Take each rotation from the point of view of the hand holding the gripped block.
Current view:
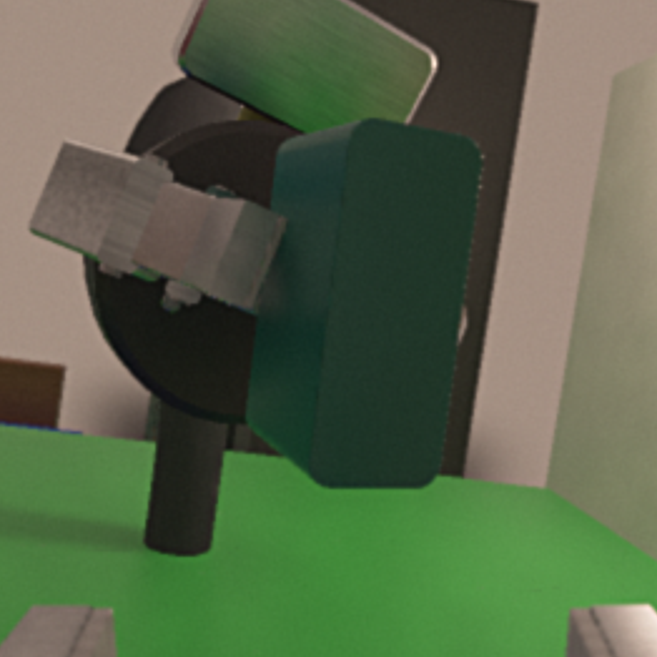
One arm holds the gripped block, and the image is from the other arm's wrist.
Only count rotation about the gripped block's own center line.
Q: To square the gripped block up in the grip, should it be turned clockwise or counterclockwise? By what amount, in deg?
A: 16° counterclockwise
